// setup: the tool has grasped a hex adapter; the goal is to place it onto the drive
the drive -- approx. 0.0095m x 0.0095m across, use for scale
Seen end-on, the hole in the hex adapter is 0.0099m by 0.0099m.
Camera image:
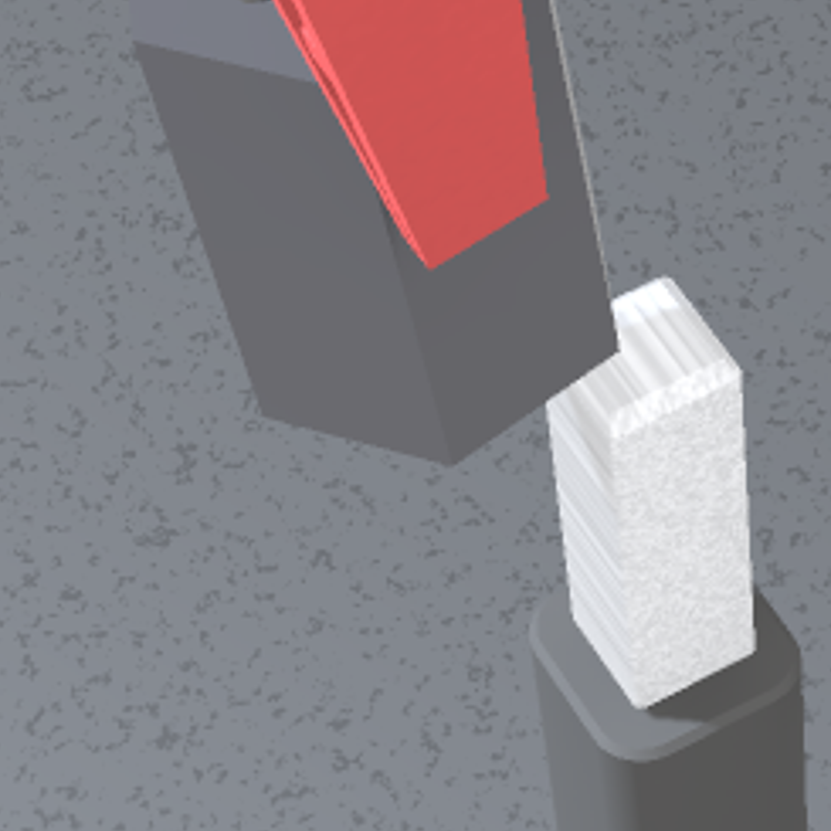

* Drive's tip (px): [638, 344]
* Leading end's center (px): [430, 306]
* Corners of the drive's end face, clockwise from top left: [550, 329], [662, 275], [726, 360], [613, 415]
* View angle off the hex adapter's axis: 40.3 degrees
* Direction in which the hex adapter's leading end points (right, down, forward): [0.11, 0.51, 0.85]
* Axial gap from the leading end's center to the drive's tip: 12 mm
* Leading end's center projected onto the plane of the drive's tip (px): [452, 439]

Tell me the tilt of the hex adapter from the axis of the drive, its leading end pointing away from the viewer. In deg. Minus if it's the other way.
0.2

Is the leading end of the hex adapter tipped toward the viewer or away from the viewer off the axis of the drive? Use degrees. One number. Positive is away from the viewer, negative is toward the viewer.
0.2

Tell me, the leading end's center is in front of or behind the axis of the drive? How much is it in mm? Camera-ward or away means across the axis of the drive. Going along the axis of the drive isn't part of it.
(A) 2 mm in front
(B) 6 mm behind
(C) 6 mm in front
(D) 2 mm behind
C

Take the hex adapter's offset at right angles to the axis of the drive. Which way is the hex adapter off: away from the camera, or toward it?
toward

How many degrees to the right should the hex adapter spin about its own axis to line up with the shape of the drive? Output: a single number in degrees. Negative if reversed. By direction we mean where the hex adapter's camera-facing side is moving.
21.8
